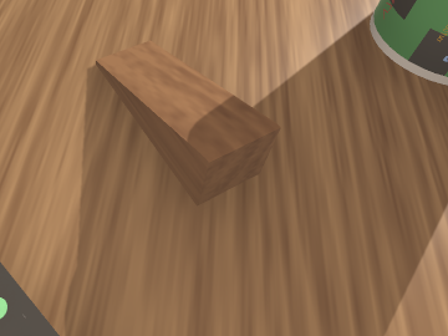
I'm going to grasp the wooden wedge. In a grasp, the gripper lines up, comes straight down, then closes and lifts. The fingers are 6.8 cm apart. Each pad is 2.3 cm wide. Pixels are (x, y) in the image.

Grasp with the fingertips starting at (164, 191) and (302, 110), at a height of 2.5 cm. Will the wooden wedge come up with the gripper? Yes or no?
Yes
